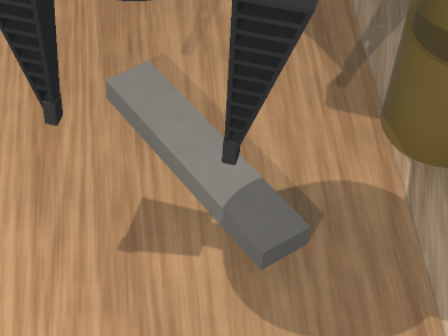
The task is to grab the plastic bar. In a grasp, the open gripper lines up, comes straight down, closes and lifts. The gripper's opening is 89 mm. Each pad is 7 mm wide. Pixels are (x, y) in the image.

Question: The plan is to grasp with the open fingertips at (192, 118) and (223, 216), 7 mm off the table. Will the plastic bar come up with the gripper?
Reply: No.
